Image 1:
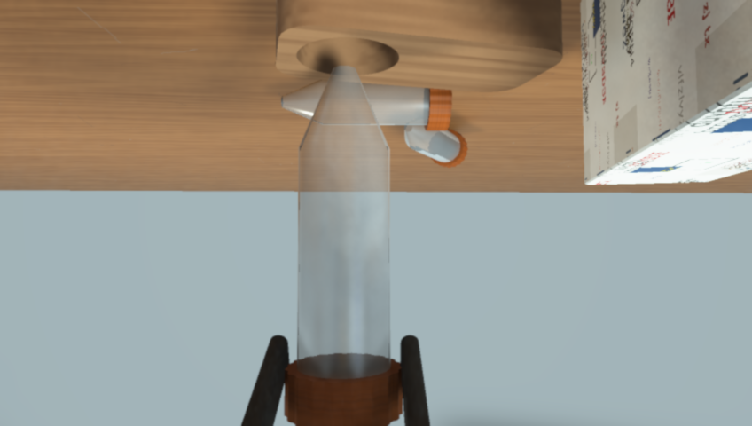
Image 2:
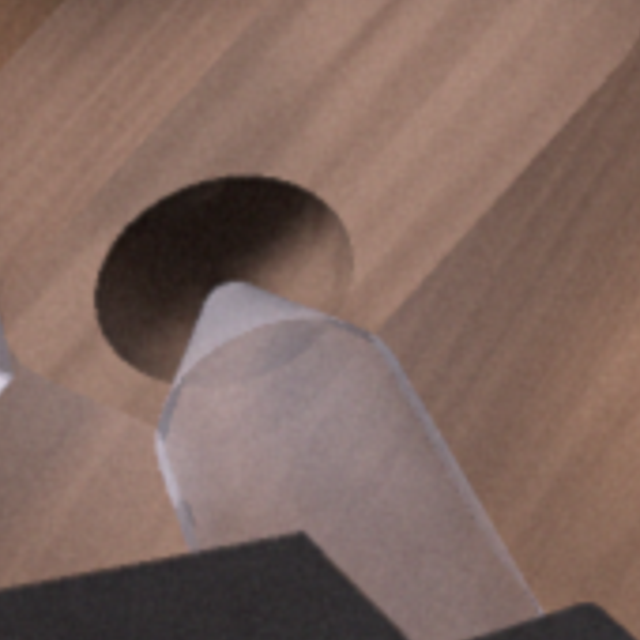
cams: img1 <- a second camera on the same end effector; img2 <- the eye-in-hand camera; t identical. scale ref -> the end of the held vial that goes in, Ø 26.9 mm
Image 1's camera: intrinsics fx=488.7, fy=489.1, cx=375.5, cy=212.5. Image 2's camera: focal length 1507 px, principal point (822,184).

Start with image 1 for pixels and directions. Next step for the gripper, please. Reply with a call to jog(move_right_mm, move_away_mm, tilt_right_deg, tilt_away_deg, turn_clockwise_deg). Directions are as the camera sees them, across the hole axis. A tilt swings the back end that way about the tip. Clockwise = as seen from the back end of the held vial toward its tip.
jog(1.1, -0.3, 0, 0, 0)
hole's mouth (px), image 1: (348,58)
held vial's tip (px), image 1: (344,69)
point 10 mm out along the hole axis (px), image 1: (348,91)
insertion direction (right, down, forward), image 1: [0.00, -1.00, 0.05]
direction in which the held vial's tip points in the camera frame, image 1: [0.00, -1.00, 0.06]
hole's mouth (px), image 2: (229,283)
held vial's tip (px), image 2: (233,305)
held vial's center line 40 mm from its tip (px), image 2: (327,510)
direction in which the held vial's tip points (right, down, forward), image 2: [-0.52, -0.47, 0.71]
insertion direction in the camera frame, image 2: [-0.52, -0.47, 0.71]
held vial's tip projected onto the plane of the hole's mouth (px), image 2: (226,291)
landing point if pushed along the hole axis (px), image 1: (344,58)

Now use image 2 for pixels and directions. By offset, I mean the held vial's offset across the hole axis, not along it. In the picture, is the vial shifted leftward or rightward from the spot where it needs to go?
It's shifted leftward.
